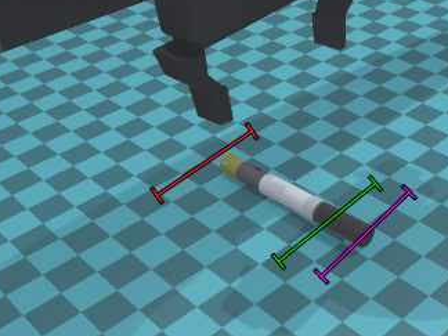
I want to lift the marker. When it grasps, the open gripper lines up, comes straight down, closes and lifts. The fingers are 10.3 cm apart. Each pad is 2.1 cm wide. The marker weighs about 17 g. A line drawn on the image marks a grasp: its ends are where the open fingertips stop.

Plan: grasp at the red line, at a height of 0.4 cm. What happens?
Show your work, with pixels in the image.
Open fingertips: (156, 195) and (251, 131)
Way in: clear.
Between the pads: nothing. They close 0.9 cm to the side of it.
Answer: The fingers miss it, and close on air.
